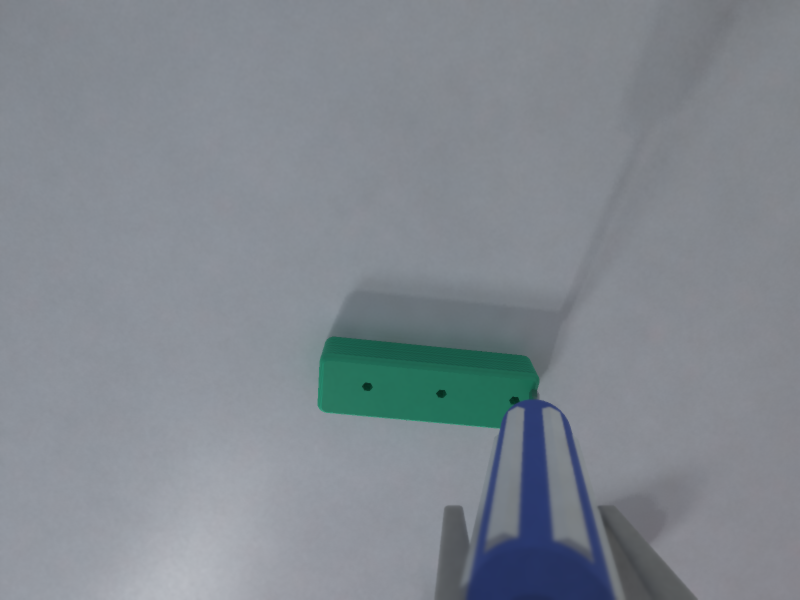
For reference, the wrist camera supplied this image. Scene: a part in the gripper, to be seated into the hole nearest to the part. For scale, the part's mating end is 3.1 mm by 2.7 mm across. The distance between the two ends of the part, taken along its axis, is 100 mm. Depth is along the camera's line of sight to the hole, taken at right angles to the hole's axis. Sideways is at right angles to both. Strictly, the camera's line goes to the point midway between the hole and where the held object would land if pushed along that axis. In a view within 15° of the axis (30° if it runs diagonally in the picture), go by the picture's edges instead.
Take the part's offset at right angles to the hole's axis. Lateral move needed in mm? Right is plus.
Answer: -7 mm

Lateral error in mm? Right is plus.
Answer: 7 mm

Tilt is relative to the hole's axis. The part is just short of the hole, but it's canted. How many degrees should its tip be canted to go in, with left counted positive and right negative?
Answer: +6°

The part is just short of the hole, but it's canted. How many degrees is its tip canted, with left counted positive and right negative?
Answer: -6°

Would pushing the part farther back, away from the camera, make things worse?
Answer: No

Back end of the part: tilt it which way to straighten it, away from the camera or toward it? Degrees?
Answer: Away from the camera, 26°

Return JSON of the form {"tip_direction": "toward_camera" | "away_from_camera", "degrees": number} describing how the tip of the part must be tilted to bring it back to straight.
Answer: {"tip_direction": "toward_camera", "degrees": 26}
